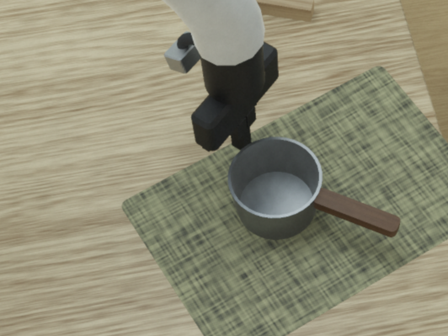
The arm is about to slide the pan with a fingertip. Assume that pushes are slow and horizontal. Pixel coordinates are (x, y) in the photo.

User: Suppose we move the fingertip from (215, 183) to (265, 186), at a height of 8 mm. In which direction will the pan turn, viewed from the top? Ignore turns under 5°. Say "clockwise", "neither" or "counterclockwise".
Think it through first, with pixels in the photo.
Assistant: In the photo, it goes mostly right.
The center of mass is at (281, 195). Projected to the push's height, it's at (281, 203).
The push's line passes above the center of mass.
Pushing right, above the center of mass, turns it clockwise.
Answer: clockwise
